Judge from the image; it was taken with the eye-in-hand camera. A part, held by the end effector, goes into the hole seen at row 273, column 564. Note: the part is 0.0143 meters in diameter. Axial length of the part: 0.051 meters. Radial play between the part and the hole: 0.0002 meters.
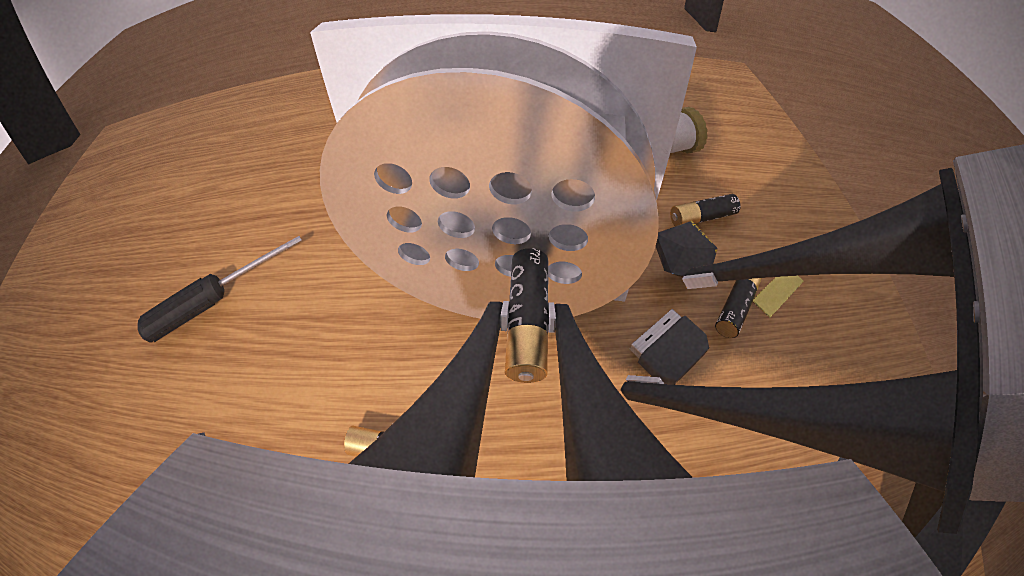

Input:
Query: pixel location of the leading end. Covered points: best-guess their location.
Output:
x=530, y=259
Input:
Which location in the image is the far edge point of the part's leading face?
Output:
x=529, y=270
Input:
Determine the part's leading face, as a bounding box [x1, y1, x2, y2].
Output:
[512, 247, 548, 270]
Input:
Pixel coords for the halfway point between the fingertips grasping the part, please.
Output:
x=528, y=308
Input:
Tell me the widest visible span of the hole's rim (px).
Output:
36 px
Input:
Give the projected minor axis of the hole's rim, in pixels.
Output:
22 px
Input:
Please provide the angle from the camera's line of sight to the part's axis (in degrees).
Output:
50°
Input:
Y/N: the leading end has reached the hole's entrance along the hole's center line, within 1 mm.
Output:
yes
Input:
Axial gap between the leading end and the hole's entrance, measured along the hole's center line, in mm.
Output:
1 mm
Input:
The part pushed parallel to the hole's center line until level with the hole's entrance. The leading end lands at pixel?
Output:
x=530, y=257
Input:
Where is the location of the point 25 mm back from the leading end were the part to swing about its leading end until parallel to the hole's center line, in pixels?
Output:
x=520, y=312
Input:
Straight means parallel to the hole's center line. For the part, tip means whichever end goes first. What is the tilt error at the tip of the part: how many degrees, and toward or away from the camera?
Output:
2° away from the camera
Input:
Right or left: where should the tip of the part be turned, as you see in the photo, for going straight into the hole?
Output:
right
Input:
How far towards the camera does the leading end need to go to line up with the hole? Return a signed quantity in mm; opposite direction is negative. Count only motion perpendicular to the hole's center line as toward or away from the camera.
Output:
-6
